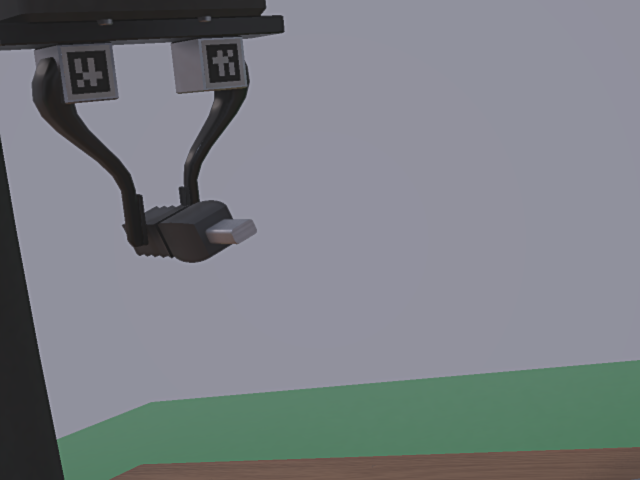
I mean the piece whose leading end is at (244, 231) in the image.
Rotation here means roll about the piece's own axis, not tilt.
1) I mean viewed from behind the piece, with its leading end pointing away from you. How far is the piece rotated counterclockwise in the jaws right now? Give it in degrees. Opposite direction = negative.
-18

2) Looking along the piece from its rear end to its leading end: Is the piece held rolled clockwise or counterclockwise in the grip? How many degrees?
18° clockwise

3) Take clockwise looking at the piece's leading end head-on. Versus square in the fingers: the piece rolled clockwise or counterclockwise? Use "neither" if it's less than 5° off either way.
Counterclockwise

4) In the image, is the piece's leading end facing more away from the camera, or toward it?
Toward
